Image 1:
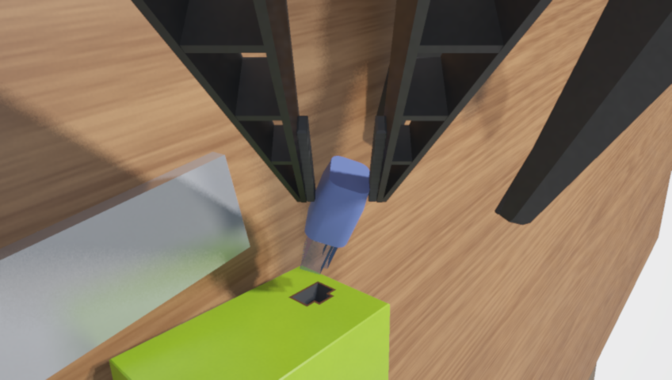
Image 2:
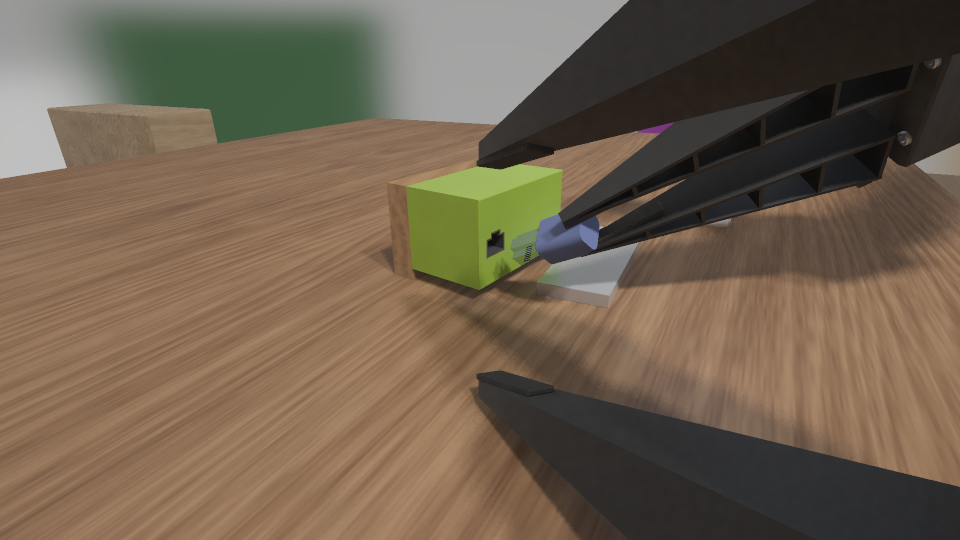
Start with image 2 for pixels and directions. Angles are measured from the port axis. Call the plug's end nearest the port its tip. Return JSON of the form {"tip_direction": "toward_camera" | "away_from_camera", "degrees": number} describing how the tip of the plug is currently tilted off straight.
{"tip_direction": "away_from_camera", "degrees": 13}

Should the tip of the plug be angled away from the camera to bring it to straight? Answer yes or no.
no

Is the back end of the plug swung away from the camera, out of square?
No

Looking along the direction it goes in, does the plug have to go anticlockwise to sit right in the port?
No

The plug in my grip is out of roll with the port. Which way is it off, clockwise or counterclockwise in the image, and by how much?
Counterclockwise, by 42°.

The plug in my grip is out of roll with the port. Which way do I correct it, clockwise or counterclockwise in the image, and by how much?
Clockwise, by 42°.

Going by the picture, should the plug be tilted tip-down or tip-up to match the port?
tip-up
